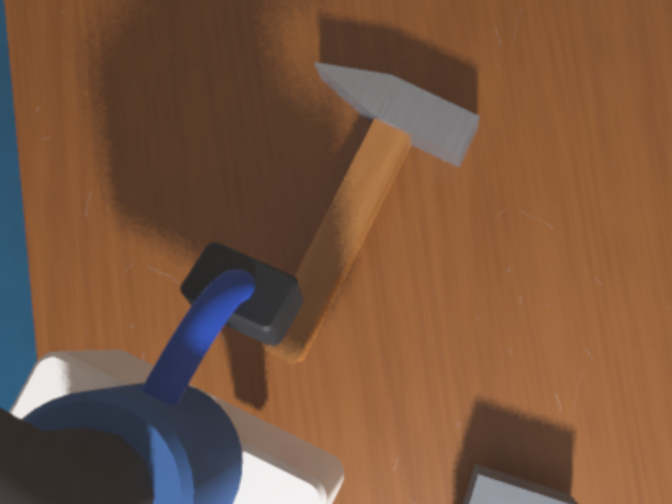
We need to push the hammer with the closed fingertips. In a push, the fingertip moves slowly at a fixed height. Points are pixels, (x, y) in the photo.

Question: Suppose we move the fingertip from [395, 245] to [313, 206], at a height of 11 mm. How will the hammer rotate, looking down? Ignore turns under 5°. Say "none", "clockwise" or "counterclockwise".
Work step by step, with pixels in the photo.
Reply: In the photo, it goes mostly left.
The center of mass is at [401, 125].
The push's line passes below the center of mass.
Pushing left, below the center of mass, turns it clockwise.
Answer: clockwise
